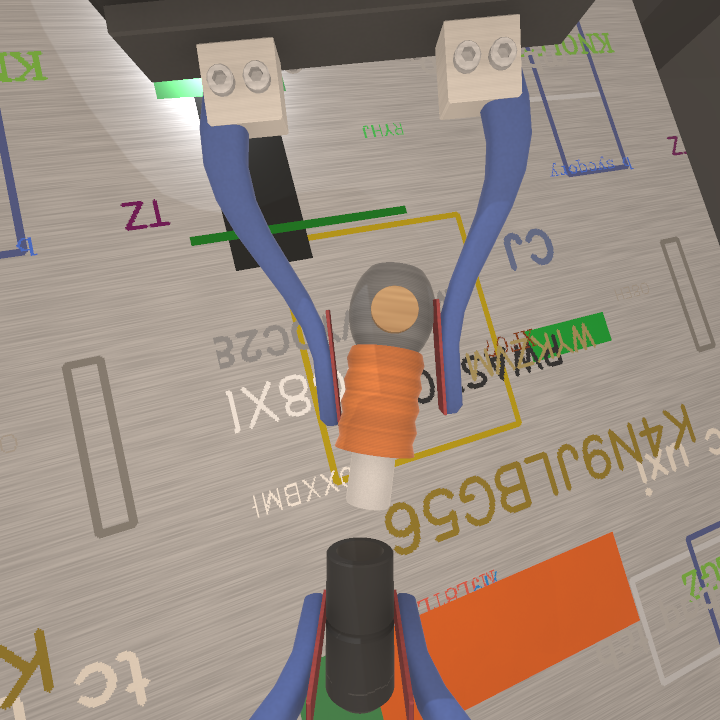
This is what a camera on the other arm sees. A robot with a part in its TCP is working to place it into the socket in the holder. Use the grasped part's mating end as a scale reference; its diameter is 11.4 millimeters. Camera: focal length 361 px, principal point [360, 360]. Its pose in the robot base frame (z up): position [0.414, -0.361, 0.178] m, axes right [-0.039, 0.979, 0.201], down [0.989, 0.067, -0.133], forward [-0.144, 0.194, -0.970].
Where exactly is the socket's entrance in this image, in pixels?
[360, 550]
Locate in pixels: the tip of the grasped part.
[367, 503]
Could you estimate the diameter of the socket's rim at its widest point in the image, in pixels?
47 px
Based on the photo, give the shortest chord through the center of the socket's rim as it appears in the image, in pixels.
21 px
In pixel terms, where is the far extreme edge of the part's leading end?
[367, 498]
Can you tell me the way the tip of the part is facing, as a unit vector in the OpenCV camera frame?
[-0.13, 0.98, -0.12]
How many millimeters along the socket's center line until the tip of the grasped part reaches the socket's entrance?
10.2 mm
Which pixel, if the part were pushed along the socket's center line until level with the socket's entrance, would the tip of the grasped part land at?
[367, 544]
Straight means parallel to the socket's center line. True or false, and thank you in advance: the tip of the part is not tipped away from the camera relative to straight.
True
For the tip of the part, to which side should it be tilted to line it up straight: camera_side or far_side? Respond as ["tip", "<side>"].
["tip", "far_side"]
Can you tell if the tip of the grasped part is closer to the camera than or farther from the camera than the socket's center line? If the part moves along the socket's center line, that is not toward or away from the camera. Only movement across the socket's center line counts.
Farther
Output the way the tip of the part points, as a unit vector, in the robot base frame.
[1.00, -0.09, -0.04]
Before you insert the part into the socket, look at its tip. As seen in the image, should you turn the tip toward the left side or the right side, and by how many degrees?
The right side, 7.6 degrees
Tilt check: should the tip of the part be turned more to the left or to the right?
right
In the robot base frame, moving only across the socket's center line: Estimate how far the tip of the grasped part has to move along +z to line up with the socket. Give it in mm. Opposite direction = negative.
2.6
